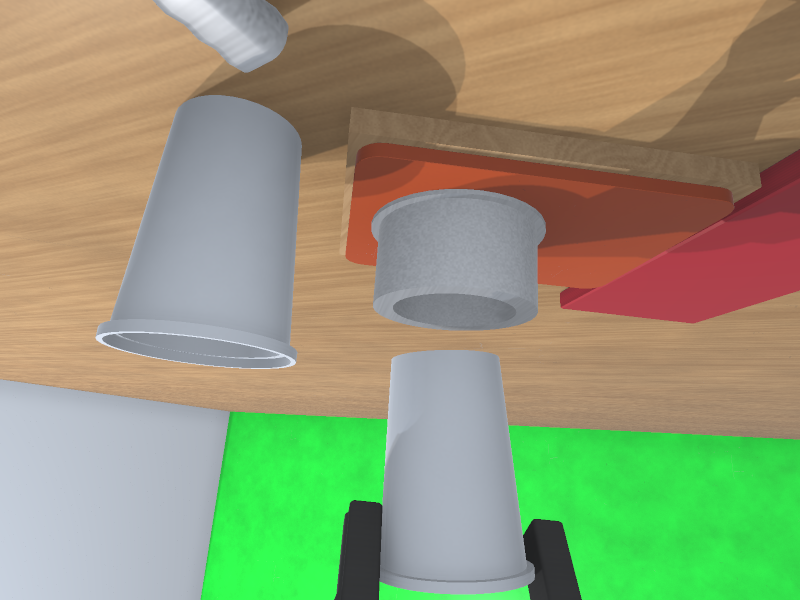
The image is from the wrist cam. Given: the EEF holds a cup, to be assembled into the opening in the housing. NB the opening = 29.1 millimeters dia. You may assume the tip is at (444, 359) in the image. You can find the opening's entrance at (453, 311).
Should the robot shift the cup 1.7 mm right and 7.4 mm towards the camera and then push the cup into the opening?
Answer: No. Tilt the cup's back end 4° left, pivoting on its tip. Then make that move, and slide it straight in.

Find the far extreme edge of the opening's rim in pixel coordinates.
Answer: (452, 326)

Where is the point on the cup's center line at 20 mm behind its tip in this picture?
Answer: (447, 443)

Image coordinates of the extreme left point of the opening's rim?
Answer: (393, 309)

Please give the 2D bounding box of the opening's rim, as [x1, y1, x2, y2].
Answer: [392, 293, 516, 326]

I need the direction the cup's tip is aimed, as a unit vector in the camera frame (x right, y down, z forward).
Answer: [0.00, -0.96, 0.28]

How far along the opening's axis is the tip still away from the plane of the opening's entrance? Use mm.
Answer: 10.3 mm

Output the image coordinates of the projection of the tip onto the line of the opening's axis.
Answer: (452, 354)

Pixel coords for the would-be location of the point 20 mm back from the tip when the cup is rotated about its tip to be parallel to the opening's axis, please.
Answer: (441, 443)

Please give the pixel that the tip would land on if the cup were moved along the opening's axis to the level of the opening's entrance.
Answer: (446, 319)

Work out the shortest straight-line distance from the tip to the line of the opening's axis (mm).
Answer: 7.6
